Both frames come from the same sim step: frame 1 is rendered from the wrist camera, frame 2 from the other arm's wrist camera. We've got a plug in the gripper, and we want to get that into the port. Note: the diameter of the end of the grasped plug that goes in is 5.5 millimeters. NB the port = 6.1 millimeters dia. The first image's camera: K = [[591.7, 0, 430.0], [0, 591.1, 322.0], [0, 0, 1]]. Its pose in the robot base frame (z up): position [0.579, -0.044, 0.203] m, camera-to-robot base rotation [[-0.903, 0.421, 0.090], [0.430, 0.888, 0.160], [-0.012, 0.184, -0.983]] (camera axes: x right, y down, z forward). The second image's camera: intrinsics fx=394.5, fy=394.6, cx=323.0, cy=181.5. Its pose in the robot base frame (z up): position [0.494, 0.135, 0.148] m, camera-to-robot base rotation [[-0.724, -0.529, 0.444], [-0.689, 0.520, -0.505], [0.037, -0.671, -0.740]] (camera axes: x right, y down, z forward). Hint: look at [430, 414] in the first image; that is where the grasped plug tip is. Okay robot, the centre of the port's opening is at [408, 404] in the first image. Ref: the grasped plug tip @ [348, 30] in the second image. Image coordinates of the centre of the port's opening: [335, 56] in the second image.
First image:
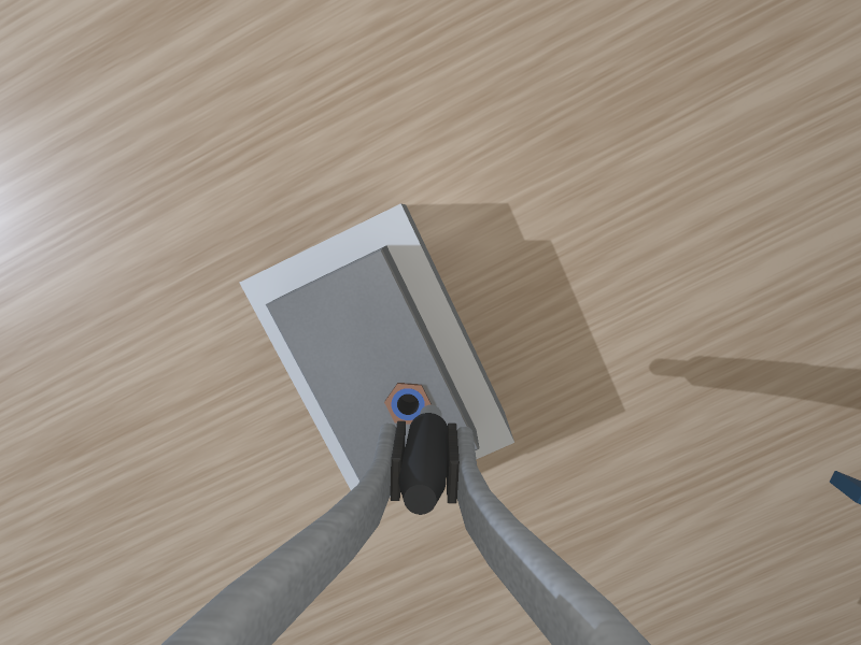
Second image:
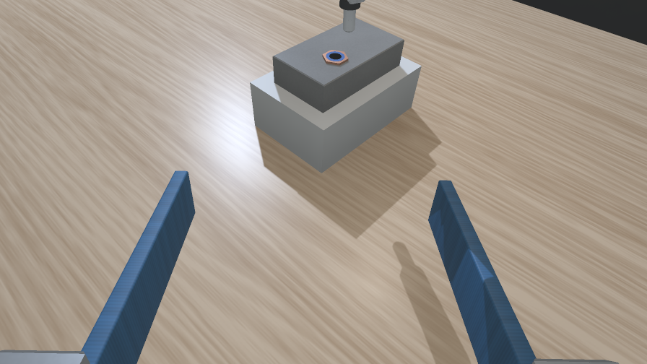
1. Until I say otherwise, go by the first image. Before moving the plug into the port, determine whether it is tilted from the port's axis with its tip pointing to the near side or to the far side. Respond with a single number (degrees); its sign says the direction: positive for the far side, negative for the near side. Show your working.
Tip at [430, 414]
30 mm back along its center line: [424, 468]
If it were straight, that would be at [429, 464]
The difference has a component of 4.6 px to the far side
At about 4.68 px/mm, that's 4.6 / 4.68 = 1.0 mm
Its tail end leans asin(1.0 / 30) = 2° that way, so its tip points to the near side
=> -2
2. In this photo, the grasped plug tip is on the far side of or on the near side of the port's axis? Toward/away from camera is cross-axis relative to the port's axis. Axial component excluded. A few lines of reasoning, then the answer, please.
The first image: tip at [430, 414], port at [408, 404]
The second image: tip at [348, 30], port at [335, 56]
Let g be the gap along the axis, d the offset away from the first image's camera, and s the offset to the right in the first image
s ≈ 6.3 mm
In the first image it looks 1.5 mm out along the axis: 0.32 g + 0.95 d - 0.06 s = 1.5
In the second image it looks 11.6 mm out along the axis: 0.87 g - 0.16 d - 0.47 s = 11.6
Solving: g = 16.1 mm, d = -3.4 mm
=> Near side
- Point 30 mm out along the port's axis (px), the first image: [401, 446]
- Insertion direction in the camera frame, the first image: [0.01, -0.18, 0.98]
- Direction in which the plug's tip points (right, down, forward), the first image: [0.05, -0.21, 0.98]
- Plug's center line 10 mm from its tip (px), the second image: [349, 8]
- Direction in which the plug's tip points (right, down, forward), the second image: [0.00, 0.69, 0.73]
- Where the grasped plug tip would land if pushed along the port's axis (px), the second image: [346, 62]
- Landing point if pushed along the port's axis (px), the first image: [431, 394]
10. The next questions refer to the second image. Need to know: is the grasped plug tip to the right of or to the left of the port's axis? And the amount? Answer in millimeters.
Right, 5.4 mm
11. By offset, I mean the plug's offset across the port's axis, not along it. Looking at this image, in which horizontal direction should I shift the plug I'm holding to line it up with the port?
To the left.
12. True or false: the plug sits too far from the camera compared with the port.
False
